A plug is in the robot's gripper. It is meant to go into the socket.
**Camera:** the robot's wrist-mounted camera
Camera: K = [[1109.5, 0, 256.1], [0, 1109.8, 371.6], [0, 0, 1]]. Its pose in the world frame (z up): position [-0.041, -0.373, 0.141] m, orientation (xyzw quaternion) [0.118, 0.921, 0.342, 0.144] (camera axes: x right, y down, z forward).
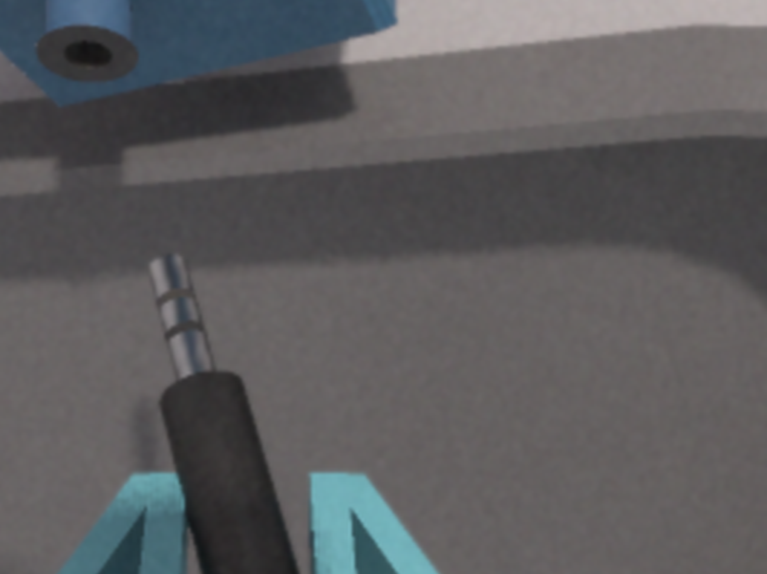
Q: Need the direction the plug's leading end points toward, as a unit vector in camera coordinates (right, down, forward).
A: [-0.25, -0.82, 0.51]
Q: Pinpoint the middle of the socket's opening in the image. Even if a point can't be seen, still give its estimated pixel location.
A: (87, 54)
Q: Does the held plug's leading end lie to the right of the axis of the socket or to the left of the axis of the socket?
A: Right
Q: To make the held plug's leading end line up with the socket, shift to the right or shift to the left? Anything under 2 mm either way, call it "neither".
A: Left
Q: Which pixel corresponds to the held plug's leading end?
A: (166, 263)
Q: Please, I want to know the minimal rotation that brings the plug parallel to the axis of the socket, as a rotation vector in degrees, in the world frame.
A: [-8, 15, -10]
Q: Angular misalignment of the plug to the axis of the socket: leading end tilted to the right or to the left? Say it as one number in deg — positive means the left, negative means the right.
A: 12
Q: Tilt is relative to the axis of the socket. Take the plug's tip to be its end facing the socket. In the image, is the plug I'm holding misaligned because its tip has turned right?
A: No
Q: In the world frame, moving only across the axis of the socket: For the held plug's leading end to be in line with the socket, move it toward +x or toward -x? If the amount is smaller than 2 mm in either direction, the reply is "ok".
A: ok
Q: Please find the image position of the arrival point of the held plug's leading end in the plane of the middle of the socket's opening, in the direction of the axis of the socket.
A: (167, 145)
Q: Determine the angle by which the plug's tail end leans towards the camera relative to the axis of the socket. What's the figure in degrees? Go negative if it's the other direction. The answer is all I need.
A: 16
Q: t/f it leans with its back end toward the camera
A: true
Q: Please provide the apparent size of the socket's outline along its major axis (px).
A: 50
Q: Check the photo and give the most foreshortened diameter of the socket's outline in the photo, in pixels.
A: 27
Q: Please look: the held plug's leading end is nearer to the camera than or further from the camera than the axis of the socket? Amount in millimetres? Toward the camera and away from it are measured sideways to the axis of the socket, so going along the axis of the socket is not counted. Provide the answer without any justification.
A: 14.1 mm further
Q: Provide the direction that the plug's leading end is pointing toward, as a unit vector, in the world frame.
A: [0.31, -0.38, -0.87]
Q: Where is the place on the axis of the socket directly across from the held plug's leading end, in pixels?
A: (82, 188)
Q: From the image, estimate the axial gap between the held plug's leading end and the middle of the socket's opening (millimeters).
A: 11.7
